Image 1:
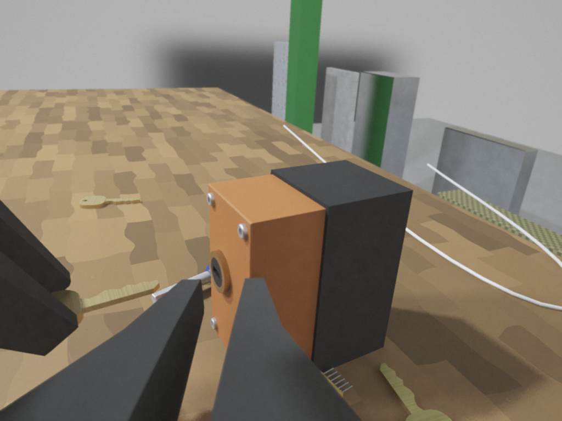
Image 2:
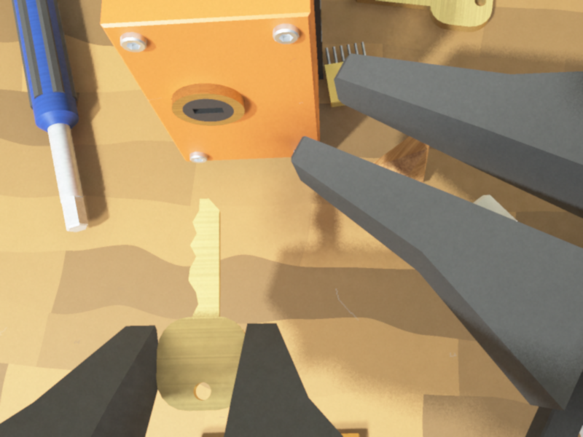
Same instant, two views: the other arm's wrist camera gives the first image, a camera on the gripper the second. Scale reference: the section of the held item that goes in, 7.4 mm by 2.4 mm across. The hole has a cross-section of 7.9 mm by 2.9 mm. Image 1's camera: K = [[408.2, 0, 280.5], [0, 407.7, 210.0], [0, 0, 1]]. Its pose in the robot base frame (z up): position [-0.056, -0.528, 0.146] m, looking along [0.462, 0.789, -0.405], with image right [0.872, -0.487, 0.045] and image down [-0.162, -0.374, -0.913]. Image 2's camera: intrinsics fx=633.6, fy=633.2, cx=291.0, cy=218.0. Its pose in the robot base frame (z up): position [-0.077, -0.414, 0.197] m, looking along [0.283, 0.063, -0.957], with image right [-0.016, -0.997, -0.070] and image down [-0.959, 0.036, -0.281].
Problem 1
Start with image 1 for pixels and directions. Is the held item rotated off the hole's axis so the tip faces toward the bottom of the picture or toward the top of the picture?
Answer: up
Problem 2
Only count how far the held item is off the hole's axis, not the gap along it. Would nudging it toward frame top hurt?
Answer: Yes
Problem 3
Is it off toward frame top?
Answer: Yes
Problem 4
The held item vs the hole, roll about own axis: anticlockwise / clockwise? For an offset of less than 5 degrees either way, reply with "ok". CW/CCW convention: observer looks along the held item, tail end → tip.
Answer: ok
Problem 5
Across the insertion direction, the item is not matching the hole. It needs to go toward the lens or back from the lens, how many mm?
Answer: Back from the lens, 0.6 mm.
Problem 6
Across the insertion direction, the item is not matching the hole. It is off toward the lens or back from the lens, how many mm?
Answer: Toward the lens, 0.6 mm.
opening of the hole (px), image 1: (216, 272)
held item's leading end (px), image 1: (158, 283)
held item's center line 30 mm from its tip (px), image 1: (79, 305)
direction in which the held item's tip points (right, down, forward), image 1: [0.87, -0.20, 0.45]
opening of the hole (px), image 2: (208, 110)
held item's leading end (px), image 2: (204, 200)
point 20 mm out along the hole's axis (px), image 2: (206, 182)
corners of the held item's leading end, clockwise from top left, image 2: (199, 198), (208, 198), (210, 201), (201, 201)
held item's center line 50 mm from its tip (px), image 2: (203, 409)
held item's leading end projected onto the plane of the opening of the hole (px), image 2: (207, 108)
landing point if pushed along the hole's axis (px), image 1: (216, 269)
